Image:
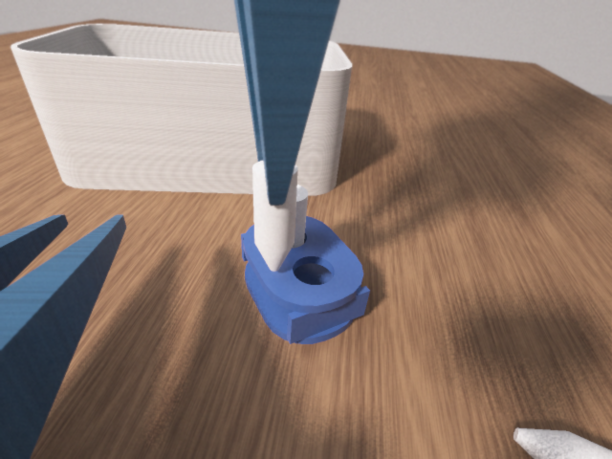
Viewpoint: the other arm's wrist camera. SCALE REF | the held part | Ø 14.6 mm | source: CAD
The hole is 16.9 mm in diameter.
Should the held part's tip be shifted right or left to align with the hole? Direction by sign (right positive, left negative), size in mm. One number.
15.5
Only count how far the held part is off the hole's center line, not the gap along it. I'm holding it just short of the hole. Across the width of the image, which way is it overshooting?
To the left.
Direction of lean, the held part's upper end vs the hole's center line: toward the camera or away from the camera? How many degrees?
4° away
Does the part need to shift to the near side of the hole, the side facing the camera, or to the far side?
far
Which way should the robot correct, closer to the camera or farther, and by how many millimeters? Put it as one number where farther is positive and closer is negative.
+4.1 mm
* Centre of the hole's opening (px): (313, 270)
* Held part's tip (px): (274, 268)
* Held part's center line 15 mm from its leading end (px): (274, 236)
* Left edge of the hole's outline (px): (292, 268)
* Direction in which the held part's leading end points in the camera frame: [-0.06, 0.84, 0.54]
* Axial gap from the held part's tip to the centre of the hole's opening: 3.4 mm
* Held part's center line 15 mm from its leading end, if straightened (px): (275, 237)
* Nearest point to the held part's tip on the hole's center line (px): (314, 263)
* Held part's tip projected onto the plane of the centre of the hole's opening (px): (274, 274)
